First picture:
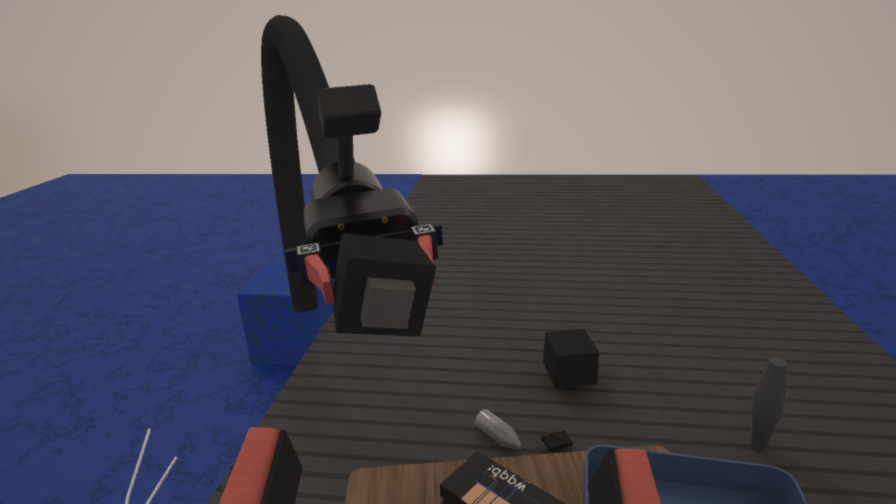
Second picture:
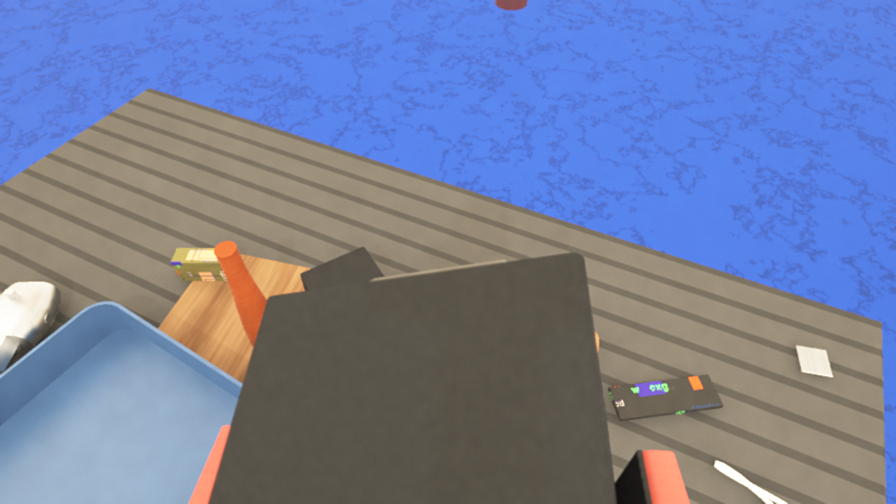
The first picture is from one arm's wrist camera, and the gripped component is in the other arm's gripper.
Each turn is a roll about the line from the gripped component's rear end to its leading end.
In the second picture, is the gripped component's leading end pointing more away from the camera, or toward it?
Away

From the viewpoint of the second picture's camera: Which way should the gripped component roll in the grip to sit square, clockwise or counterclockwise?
Clockwise

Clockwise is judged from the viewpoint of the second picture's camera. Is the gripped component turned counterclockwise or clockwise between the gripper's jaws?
Counterclockwise

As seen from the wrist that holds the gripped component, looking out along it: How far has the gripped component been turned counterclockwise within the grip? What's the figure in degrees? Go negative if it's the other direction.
17

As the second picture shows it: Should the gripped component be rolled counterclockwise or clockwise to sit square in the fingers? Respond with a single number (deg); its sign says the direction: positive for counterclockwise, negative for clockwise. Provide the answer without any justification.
-17
